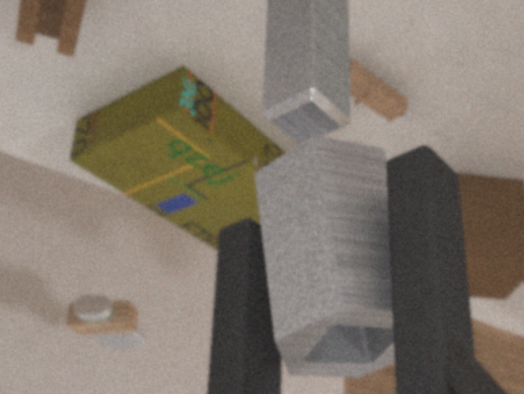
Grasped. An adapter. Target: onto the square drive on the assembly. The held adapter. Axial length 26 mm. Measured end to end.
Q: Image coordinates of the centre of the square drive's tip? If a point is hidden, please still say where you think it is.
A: [306, 124]

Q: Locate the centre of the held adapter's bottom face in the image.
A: [323, 182]

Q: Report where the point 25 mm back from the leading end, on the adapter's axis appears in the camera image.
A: [351, 337]

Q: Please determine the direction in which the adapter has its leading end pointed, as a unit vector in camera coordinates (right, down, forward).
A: [-0.15, -0.85, 0.50]

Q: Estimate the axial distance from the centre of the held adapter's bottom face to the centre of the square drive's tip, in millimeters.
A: 7.8 mm

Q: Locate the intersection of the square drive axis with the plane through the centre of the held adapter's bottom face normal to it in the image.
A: [305, 169]

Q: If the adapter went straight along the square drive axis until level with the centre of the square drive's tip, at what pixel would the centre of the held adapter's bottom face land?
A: [323, 137]

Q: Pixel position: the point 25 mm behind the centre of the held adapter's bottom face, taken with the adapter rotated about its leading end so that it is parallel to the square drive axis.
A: [323, 346]

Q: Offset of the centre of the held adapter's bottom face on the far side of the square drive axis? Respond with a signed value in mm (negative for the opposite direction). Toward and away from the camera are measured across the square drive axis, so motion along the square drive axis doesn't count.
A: 3.2

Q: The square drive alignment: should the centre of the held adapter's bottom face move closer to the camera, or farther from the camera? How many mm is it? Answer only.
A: closer, 3.2 mm

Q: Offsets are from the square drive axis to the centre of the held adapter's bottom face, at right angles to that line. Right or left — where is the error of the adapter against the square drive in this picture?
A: Right

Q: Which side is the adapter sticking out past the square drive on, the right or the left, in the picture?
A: right

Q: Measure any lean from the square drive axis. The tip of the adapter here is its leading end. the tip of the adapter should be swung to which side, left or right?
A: right

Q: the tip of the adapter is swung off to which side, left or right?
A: left

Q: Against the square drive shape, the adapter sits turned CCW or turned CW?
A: CCW

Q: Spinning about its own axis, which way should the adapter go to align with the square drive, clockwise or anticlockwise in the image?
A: It should go clockwise.

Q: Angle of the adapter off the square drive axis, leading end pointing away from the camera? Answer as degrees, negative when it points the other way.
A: 4.9

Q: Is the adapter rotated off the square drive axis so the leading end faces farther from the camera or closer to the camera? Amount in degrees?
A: farther, 4.9 degrees

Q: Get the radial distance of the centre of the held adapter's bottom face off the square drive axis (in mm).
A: 4.1 mm

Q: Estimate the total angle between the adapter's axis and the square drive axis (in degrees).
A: 9.5 degrees
